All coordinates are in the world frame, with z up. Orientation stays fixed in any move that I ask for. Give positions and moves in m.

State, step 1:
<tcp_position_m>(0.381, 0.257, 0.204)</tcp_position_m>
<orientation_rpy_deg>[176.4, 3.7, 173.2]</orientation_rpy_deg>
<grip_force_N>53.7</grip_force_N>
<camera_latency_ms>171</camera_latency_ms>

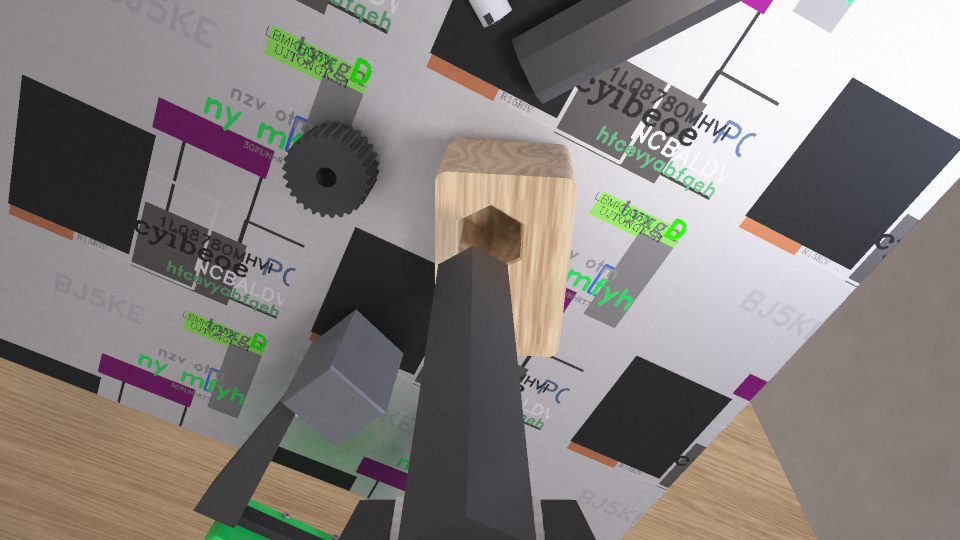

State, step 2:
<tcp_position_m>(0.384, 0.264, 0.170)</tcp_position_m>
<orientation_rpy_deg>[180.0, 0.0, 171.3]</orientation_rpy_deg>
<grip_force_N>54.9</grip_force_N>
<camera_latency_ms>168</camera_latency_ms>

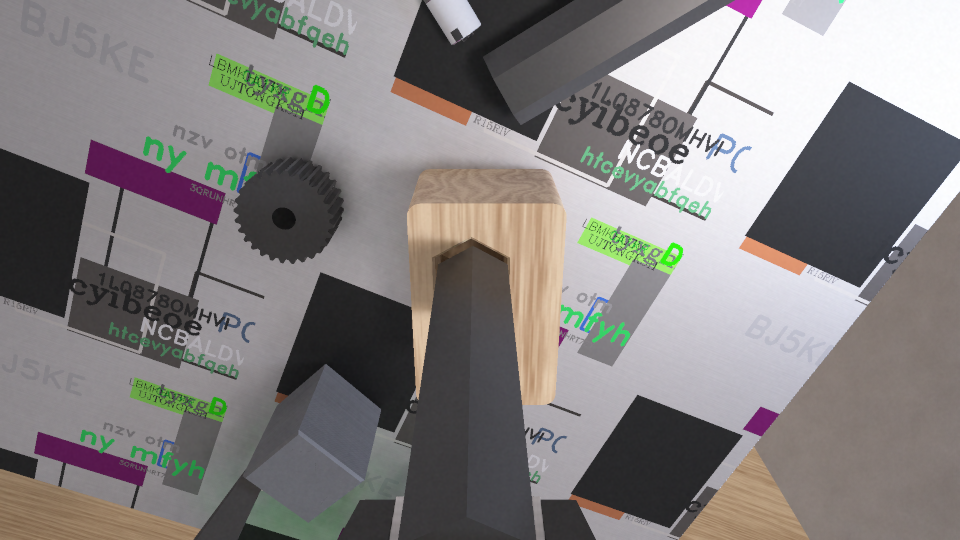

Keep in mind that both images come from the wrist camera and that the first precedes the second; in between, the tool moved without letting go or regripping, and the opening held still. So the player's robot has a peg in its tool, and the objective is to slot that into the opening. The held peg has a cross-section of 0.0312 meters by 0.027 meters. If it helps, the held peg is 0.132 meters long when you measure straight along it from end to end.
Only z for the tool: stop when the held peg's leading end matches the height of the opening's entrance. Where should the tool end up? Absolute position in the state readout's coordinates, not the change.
(0.384, 0.264, 0.166)
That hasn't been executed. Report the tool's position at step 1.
(0.381, 0.257, 0.204)
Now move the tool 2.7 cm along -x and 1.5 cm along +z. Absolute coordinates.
(0.357, 0.264, 0.185)
